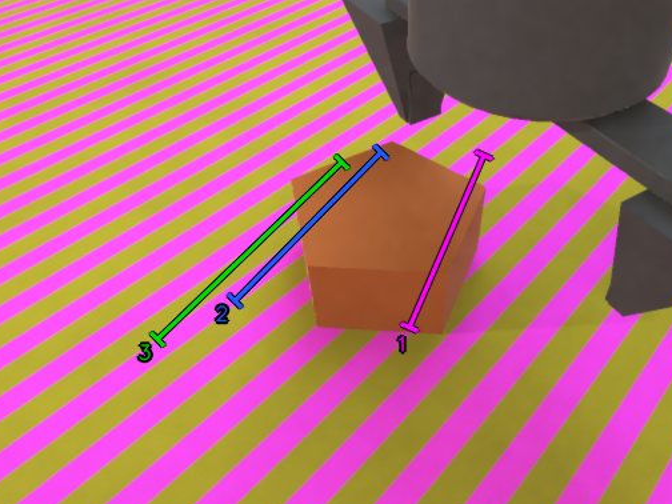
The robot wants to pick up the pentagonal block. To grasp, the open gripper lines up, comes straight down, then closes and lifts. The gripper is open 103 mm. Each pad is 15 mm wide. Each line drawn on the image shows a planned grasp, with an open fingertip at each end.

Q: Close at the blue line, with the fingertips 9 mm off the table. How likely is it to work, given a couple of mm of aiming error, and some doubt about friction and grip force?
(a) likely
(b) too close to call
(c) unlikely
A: c
